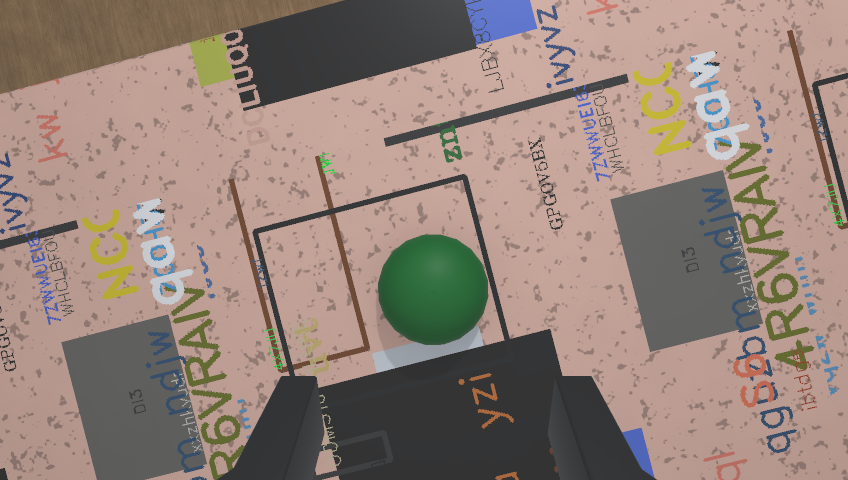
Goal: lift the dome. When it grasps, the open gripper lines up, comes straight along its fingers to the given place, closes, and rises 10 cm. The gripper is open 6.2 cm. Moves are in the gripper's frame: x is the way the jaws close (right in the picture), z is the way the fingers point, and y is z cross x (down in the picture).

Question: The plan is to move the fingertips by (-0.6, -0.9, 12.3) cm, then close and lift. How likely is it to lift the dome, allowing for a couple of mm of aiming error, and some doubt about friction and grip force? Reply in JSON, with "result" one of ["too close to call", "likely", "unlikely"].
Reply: {"result": "unlikely"}

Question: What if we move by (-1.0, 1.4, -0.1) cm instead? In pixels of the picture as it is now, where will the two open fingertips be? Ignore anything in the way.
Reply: (290, 446) and (511, 447)

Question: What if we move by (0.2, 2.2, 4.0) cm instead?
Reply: (355, 371) and (526, 370)
